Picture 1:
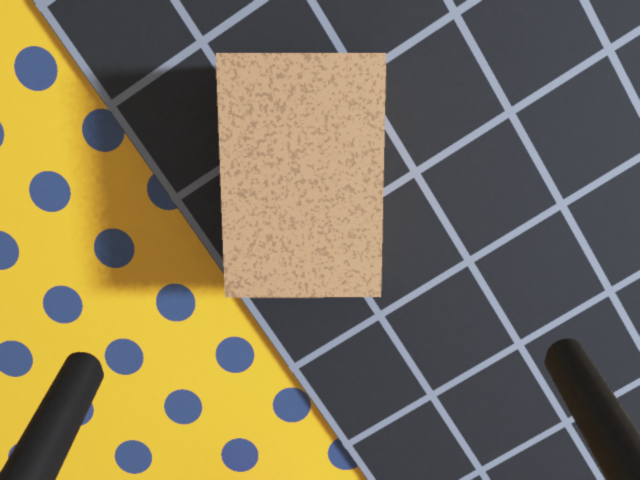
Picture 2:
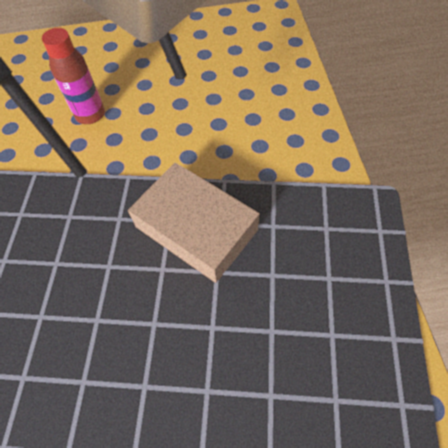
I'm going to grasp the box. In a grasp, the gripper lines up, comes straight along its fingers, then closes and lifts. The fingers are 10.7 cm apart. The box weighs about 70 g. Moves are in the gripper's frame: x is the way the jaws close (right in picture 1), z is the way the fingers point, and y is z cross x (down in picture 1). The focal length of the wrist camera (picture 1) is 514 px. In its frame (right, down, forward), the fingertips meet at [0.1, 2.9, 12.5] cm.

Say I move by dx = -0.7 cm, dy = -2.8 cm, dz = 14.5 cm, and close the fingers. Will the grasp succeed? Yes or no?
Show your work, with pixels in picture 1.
Open fingertips: [185, 92] and [418, 85]
Their height above the table: 2.2 cm
Way in: clear.
The fingers overlap it by 1.6 cm from their tips.
Width at the pads: 7.2 cm
Once gripped, the pads press on it head-on.
Weight: about 70 g
Center of mass: [303, 177]
The pads can hold that.
Answer: Yes

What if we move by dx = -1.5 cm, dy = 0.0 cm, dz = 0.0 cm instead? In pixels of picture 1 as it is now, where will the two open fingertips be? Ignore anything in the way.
[43, 366] and [483, 354]

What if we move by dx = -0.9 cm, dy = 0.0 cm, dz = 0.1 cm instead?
[68, 363] and [505, 351]
